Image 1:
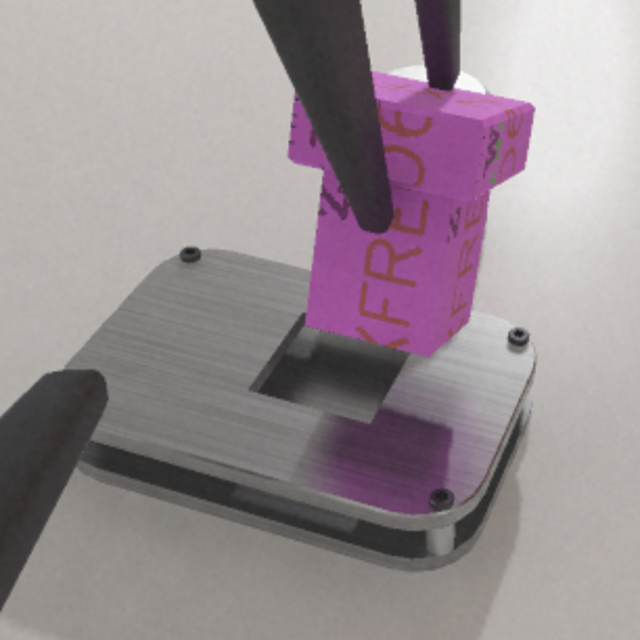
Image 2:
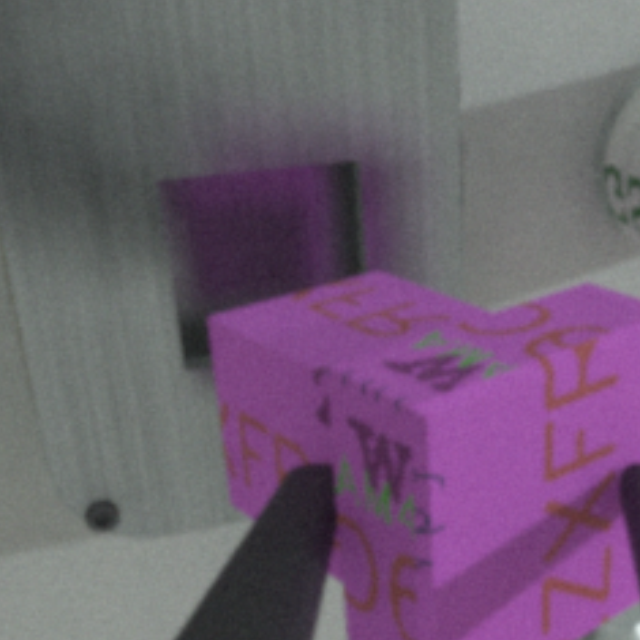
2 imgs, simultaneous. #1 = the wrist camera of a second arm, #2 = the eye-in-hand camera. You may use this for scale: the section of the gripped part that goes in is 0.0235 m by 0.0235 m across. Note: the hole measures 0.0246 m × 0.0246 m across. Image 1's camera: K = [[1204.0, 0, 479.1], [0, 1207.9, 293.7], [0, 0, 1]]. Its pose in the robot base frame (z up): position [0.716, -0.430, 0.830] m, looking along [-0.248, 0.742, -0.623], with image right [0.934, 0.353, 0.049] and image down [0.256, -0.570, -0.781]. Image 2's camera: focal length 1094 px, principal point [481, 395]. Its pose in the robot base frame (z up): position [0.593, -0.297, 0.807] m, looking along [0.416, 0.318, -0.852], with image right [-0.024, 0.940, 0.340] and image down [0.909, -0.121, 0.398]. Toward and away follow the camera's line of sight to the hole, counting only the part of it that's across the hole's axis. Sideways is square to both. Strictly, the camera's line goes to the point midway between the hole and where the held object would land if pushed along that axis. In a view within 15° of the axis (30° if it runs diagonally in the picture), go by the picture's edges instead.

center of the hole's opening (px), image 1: [334, 365]
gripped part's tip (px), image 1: [390, 323]
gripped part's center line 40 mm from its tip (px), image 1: [420, 107]
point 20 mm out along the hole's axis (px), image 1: [331, 282]
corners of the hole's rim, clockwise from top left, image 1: [303, 311], [417, 341], [370, 424], [247, 390]
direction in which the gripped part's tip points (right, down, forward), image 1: [-0.15, 0.94, 0.29]
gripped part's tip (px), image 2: [306, 385]
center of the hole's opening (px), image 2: [271, 266]
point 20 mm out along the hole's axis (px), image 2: [303, 320]
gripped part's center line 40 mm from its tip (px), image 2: [541, 508]
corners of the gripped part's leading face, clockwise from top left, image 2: [207, 317], [379, 270], [388, 442], [230, 504]
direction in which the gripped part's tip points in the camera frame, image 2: [-0.67, -0.30, 0.68]
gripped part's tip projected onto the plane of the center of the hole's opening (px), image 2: [285, 346]
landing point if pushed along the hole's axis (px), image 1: [389, 376]

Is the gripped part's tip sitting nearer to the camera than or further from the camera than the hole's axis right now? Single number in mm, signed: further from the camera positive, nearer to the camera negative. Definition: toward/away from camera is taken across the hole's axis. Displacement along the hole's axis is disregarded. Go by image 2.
10.5

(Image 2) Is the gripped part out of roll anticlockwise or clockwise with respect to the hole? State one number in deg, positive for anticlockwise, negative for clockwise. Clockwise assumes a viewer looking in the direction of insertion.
-1

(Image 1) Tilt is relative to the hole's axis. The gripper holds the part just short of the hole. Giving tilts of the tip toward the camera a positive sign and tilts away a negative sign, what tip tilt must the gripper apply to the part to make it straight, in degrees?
-21°
